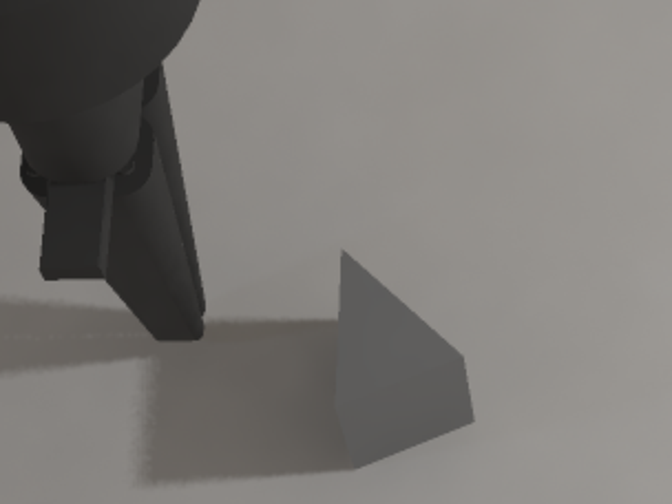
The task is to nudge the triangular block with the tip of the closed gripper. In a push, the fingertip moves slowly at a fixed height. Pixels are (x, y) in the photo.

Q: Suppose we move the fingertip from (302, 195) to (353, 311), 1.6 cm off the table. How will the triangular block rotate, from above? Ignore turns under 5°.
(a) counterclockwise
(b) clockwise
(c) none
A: c
